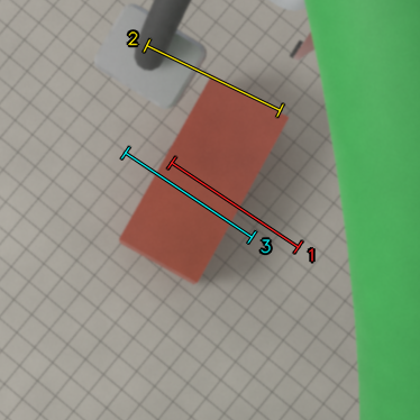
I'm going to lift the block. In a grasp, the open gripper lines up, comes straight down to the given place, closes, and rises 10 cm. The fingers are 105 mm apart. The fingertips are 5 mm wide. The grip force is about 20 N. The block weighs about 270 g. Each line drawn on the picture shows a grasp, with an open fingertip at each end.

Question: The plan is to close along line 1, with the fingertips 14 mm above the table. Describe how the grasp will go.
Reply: A finger hits the block on the way in.
